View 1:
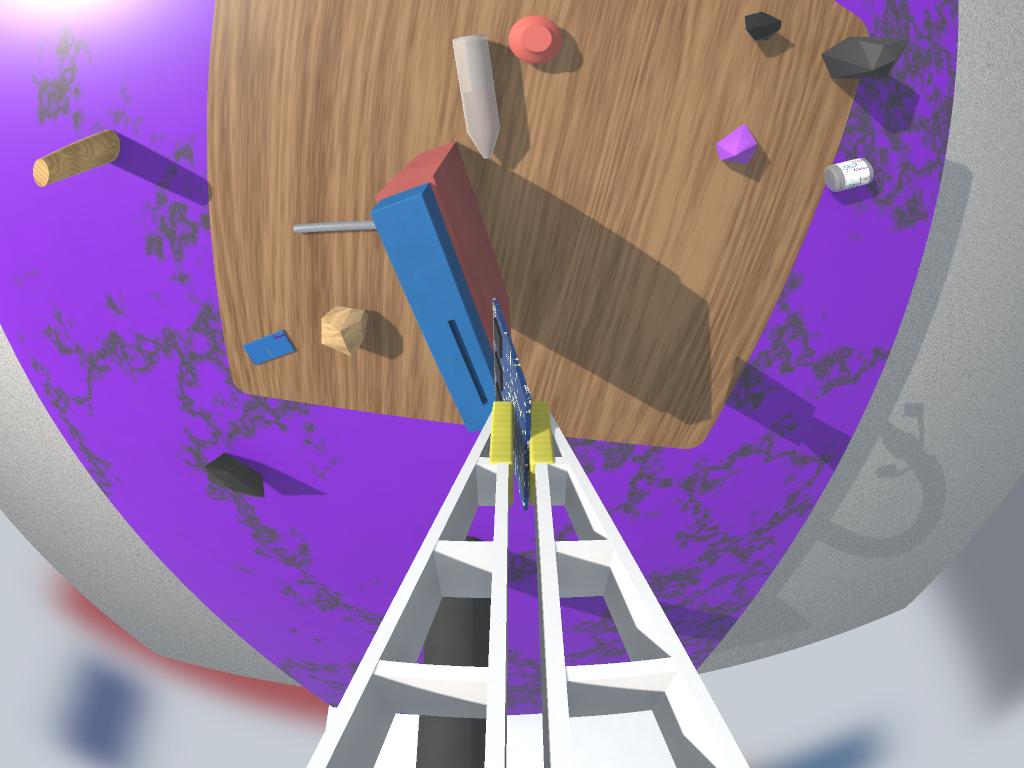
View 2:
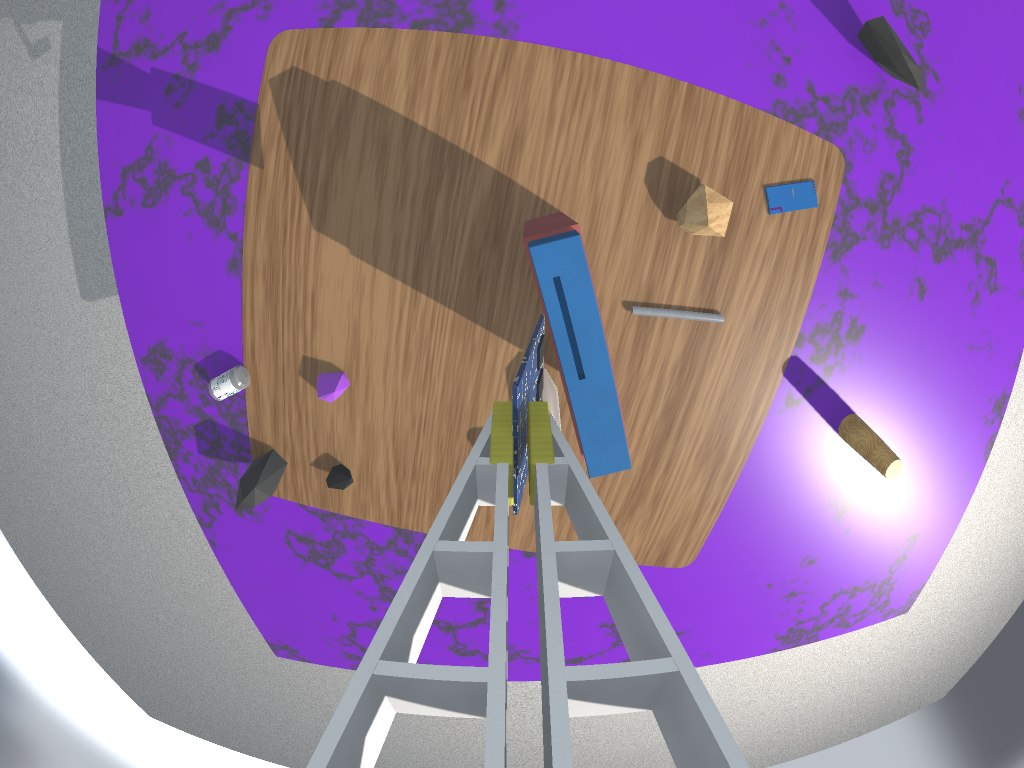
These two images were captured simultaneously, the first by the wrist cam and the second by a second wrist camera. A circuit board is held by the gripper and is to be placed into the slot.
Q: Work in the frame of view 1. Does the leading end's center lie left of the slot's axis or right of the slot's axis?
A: Right
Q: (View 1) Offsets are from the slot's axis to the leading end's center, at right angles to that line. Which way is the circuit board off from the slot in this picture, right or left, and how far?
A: Right, 11 mm
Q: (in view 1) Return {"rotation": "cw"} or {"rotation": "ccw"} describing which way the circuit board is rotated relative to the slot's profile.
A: {"rotation": "cw"}
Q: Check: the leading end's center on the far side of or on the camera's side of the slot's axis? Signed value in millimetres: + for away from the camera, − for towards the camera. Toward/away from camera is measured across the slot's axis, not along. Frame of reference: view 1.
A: -14
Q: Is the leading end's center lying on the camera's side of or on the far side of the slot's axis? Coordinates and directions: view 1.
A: Camera's side
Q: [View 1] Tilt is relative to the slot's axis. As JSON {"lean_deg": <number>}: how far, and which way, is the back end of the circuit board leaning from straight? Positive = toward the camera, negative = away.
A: {"lean_deg": 3}
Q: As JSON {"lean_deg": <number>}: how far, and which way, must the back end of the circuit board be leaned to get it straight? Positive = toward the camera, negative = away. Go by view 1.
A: {"lean_deg": -3}
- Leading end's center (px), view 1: (495, 348)
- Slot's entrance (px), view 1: (469, 365)
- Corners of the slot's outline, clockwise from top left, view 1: (447, 321), (454, 319), (489, 404), (483, 405)
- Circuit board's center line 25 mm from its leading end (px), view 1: (505, 383)
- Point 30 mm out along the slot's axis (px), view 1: (466, 409)
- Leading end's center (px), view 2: (541, 366)
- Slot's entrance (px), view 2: (569, 329)
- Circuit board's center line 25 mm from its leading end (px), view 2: (533, 393)
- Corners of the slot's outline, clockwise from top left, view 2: (552, 277), (559, 275), (585, 378), (579, 380)
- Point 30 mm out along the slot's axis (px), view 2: (576, 354)
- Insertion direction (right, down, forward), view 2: [0.03, -0.40, 0.91]
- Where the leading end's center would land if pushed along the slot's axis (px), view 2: (541, 359)
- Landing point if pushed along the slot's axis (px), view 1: (495, 338)
